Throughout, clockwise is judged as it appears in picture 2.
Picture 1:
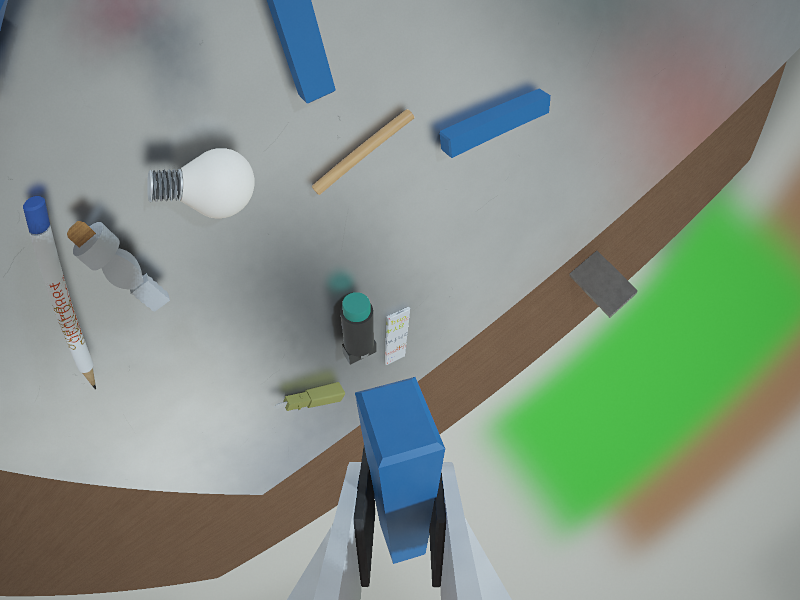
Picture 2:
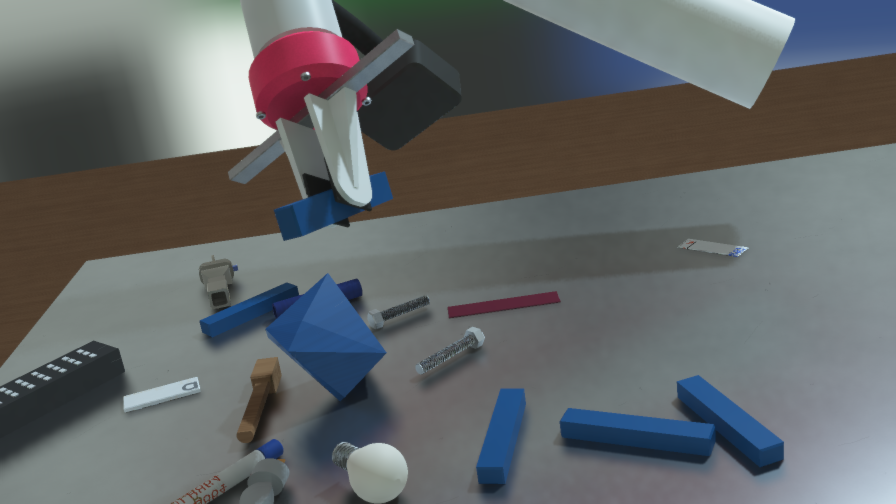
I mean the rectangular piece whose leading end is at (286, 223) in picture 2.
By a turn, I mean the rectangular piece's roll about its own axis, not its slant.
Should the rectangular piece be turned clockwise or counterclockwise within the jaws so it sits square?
Counterclockwise
